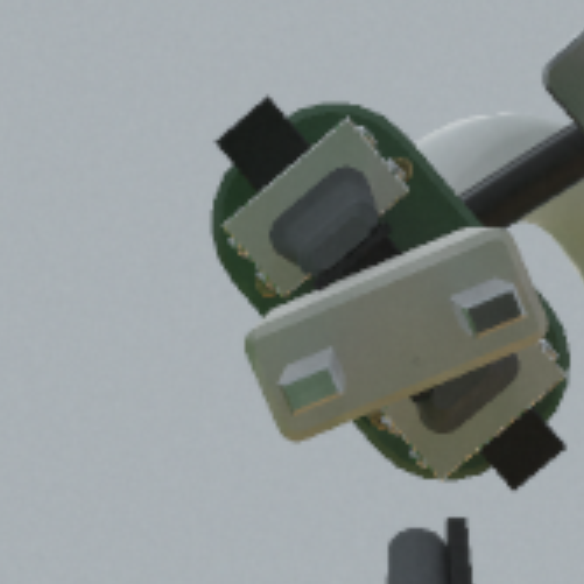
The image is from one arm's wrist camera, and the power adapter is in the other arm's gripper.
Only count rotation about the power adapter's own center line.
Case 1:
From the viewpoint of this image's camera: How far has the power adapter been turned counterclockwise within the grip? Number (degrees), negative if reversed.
-18
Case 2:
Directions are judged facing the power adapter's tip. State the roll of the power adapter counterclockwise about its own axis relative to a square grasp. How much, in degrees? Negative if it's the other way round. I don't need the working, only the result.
-18
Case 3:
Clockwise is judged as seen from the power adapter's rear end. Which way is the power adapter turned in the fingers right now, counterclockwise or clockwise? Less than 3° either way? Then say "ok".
Counterclockwise
